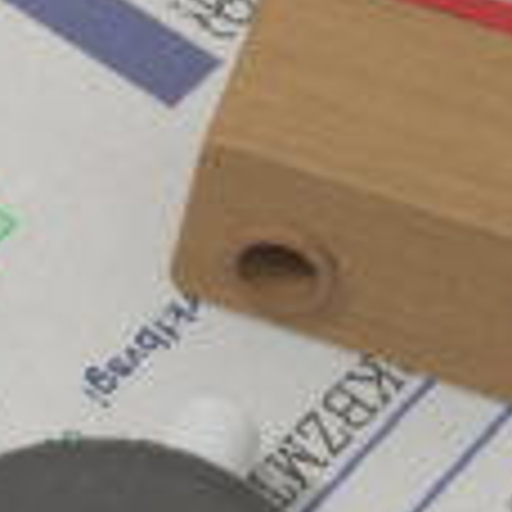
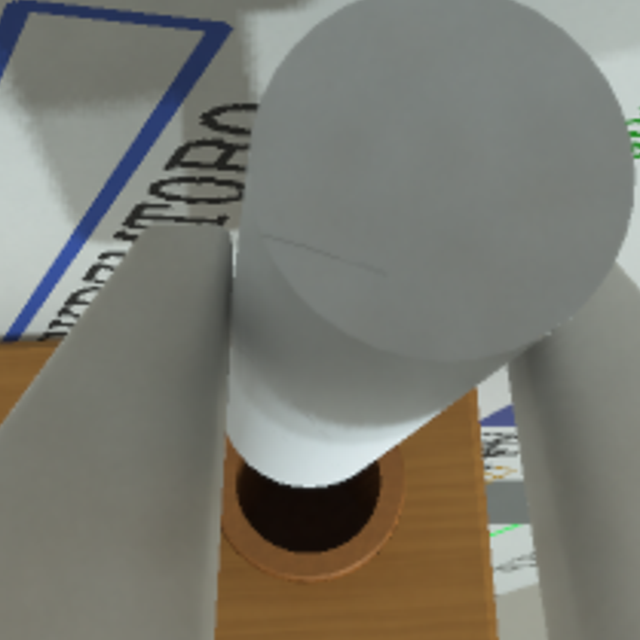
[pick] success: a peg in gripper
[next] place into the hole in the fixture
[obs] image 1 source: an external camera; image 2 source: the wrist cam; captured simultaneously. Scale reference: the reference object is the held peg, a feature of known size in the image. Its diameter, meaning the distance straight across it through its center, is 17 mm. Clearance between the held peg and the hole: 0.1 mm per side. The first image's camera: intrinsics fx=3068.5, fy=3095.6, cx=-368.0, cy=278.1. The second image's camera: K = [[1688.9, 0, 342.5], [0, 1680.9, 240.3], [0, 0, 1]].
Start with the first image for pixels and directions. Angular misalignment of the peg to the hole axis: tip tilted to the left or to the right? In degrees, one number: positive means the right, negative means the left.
4
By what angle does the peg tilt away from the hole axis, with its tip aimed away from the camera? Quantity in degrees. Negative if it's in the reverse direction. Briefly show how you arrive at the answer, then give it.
Tip at (218, 431)
10 mm back along its center line: (202, 465)
If it were straight, that would be at (203, 470)
The difference has a component of 4.0 px nearer to the camera
At about 3.17 px/mm, that's 4.0 / 3.17 = 1.3 mm
Its rear end leans asin(1.3 / 10) = 7° that way, so its tip points further from the camera
Answer: 7
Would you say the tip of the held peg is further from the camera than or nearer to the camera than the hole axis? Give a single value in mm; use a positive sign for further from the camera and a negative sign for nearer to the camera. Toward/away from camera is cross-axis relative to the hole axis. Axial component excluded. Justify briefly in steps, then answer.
Tip at (218, 431), hole at (277, 273)
Gap along the axis ≈ 42.3 mm
Pushed straight in, it lands at (276, 273)
Its miss has a component of 0.0 px further from the camera
Scale that way ≈ 3.28 px/mm
Offset = 0.0 / 3.28 = 0.0 mm
Answer: 0.0
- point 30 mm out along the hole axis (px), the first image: (236, 384)
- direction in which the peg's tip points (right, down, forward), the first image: [0.44, -0.61, 0.66]
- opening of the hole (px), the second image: (308, 480)
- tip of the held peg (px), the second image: (308, 397)
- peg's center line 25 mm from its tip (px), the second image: (329, 363)
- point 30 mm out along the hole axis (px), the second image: (308, 425)
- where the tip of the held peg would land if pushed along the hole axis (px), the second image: (308, 480)
